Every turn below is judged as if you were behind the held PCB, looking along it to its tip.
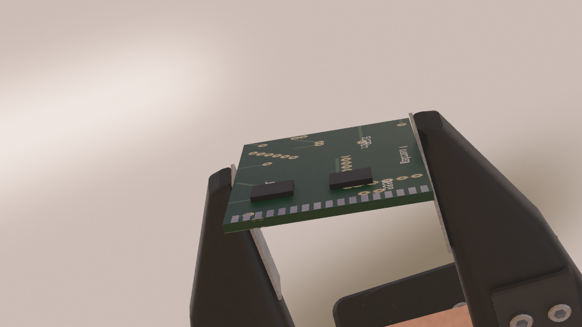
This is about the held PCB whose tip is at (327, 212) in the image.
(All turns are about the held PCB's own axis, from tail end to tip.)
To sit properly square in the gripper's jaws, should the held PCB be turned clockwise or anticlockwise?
Clockwise
